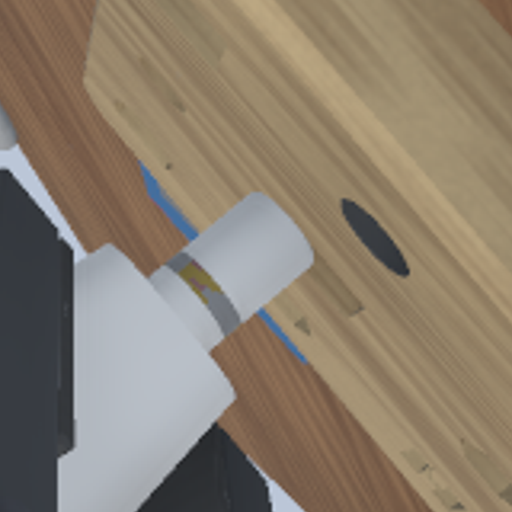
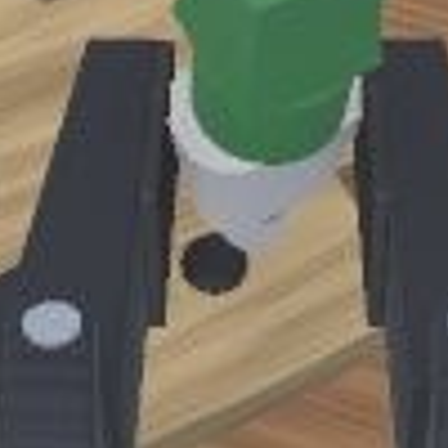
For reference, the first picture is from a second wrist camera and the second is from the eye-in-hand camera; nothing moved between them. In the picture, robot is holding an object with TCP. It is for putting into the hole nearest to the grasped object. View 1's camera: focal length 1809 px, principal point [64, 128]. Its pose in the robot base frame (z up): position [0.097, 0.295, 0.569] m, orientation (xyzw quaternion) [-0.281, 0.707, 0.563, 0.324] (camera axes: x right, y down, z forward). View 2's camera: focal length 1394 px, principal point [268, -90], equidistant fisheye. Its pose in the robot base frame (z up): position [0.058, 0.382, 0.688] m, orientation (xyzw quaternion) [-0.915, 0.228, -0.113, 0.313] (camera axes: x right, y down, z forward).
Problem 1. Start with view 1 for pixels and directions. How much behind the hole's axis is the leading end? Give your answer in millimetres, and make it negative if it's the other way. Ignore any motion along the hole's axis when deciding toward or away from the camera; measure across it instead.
0.8
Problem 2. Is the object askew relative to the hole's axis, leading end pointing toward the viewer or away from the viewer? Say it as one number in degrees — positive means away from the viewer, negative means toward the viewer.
1
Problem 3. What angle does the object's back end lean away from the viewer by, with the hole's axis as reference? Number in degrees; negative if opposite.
-1
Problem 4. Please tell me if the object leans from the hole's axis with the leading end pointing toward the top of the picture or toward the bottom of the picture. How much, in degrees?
0 degrees
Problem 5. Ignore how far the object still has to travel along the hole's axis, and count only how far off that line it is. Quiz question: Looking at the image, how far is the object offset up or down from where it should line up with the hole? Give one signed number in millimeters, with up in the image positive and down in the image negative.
+5.5 mm
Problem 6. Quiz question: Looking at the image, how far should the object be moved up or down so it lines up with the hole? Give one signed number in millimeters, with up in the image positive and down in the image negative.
-5.5 mm
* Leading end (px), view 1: [284, 226]
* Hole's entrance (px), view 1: [374, 238]
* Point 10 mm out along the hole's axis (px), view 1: [283, 314]
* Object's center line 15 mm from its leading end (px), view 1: [146, 341]
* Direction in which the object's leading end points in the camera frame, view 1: [0.77, -0.62, 0.17]
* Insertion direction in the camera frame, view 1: [0.77, -0.61, 0.16]
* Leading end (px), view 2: [252, 223]
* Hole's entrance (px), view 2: [214, 263]
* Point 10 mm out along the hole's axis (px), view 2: [216, 228]
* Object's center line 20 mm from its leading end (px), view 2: [262, 144]
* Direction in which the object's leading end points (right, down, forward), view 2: [-0.06, 0.62, 0.79]
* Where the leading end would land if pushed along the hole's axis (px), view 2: [250, 240]
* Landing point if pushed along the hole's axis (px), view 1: [329, 188]
